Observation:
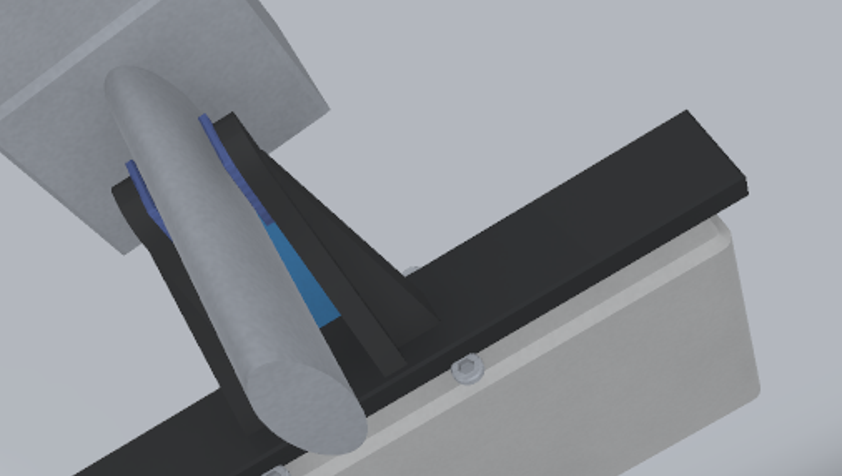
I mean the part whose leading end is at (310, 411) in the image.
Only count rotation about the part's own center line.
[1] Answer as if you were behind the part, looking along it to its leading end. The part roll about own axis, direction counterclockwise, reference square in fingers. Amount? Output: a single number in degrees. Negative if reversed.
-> -5
